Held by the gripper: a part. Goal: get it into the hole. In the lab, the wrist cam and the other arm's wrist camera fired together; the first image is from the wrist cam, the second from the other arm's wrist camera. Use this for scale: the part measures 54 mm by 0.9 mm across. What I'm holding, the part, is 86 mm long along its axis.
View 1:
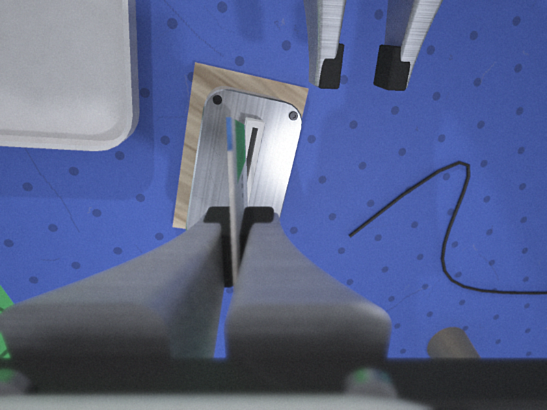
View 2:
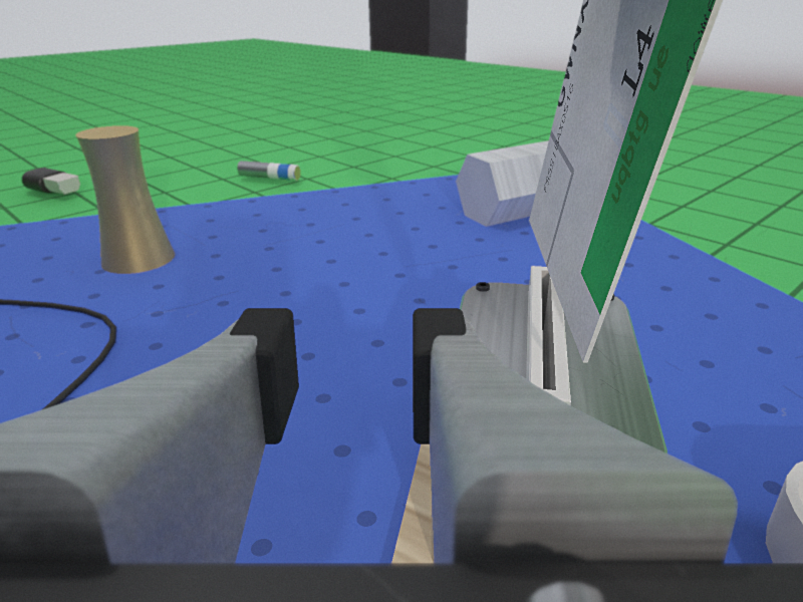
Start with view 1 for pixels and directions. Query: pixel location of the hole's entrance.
(243, 187)
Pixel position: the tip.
(246, 190)
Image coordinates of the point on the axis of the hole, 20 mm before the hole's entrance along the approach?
(247, 202)
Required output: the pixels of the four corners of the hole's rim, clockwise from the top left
(252, 127), (258, 128), (235, 242), (230, 241)
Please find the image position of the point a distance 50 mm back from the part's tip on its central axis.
(241, 218)
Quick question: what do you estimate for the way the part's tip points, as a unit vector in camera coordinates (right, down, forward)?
[-0.05, -0.20, 0.98]
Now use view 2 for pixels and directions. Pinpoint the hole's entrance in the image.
(547, 320)
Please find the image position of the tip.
(553, 280)
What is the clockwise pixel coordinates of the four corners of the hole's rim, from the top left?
(541, 270), (550, 270), (556, 390), (543, 389)
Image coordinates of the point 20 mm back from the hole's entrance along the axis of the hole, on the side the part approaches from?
(556, 241)
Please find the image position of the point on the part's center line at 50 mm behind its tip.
(622, 44)
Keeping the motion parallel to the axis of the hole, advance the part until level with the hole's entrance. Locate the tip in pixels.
(548, 325)
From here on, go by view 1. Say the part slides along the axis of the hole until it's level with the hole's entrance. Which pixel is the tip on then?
(244, 182)
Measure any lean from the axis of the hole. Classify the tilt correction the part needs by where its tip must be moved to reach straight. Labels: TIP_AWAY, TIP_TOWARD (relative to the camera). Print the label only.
TIP_TOWARD
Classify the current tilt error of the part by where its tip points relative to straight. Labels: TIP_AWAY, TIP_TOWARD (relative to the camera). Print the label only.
TIP_AWAY
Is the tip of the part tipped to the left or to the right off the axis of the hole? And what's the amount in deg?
Right, 4 degrees
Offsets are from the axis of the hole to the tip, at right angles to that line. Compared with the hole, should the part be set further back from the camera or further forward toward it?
Further back
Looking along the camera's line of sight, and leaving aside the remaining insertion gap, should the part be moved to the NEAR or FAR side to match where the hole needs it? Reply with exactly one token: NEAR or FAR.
FAR
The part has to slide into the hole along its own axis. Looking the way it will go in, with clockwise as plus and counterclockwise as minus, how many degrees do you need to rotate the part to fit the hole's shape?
+13°
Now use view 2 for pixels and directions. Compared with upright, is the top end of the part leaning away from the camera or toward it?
toward
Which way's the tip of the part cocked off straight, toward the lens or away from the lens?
Away
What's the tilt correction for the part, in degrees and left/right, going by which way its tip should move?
8° right
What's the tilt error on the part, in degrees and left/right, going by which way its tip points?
8° left
